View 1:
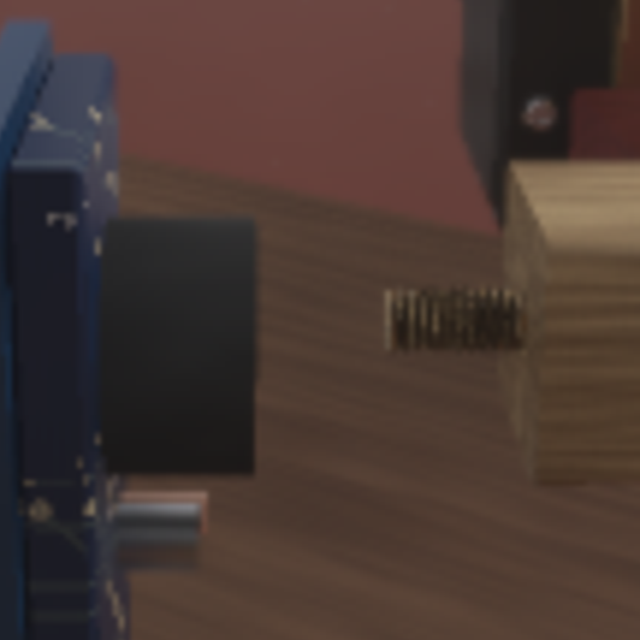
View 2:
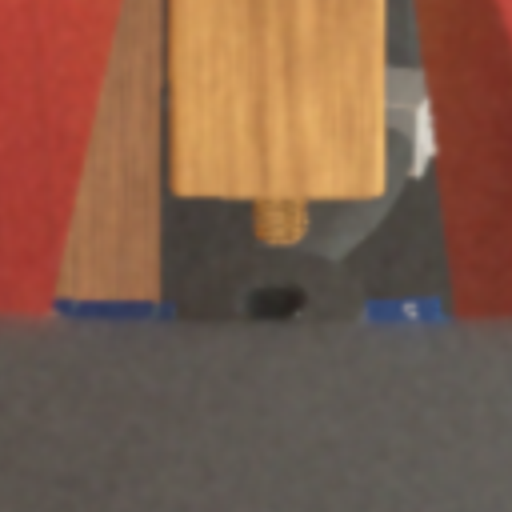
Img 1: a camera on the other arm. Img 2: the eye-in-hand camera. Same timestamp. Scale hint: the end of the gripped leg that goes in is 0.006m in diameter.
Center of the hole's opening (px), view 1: (255,347)
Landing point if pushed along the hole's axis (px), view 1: (255,321)

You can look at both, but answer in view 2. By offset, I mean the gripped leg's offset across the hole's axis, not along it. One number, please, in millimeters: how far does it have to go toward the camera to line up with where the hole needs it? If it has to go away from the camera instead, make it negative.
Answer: -2.5 mm
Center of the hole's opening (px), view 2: (270,299)
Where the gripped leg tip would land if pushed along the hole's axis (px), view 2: (282,310)
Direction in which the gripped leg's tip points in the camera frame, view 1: [-1.00, 0.02, 0.01]

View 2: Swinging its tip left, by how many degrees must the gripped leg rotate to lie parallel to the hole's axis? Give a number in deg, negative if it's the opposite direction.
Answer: -1

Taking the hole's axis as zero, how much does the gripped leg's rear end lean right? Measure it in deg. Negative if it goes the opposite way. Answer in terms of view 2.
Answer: 1
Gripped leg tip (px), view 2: (279,231)
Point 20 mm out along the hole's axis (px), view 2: (265,160)
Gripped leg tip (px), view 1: (387,321)
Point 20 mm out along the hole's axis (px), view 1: (483,347)
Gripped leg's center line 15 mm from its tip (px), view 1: (556,318)
